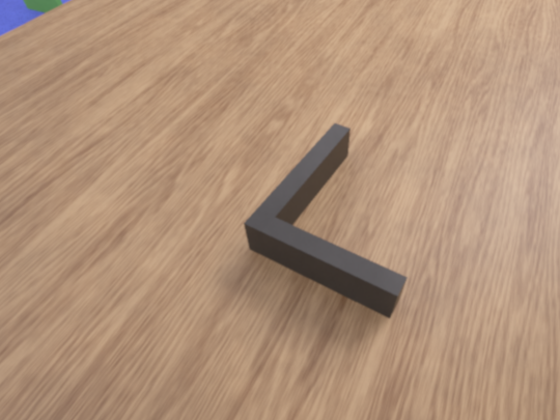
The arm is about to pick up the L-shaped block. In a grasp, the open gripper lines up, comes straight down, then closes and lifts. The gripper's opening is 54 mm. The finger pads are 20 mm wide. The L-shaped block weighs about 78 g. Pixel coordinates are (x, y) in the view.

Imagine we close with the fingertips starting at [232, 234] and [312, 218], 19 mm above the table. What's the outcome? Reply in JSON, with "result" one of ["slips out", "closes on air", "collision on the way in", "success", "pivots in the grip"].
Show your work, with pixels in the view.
Way in: clear.
The fingers overlap it by 9 mm from their tips.
Width at the pads: 30 mm
Once gripped, the pads press on it about 20° from head-on.
Weight: about 78 g
Center of mass: [314, 216], 34 mm horizontally from the middle of where it's gripped
The pads can hold that.
Answer: {"result": "success"}
